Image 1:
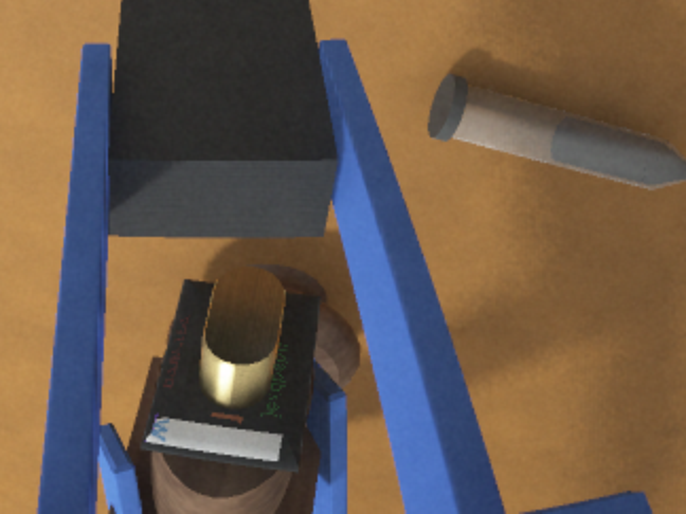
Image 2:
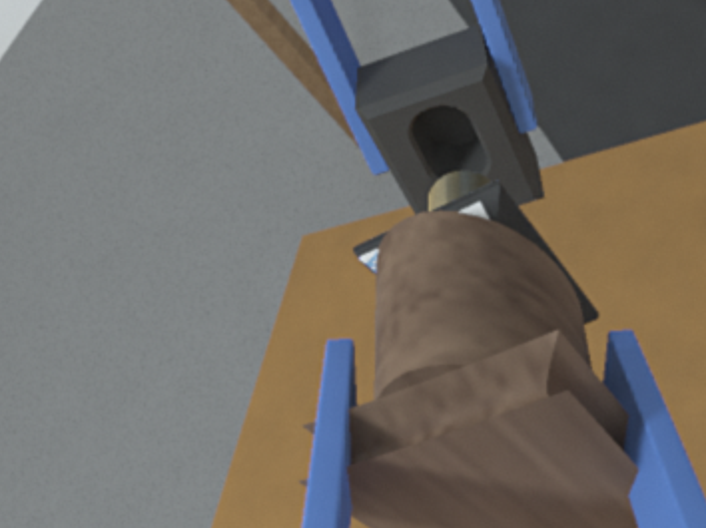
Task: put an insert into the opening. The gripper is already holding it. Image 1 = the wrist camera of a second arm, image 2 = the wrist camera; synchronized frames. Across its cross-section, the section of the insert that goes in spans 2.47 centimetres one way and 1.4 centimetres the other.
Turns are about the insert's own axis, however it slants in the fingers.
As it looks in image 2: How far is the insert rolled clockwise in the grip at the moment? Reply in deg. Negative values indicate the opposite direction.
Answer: -31.7
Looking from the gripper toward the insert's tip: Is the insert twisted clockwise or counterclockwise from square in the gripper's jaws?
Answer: counterclockwise
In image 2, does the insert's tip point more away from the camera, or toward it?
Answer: away
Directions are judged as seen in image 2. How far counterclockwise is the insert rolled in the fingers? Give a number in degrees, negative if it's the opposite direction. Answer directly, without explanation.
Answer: 31.7
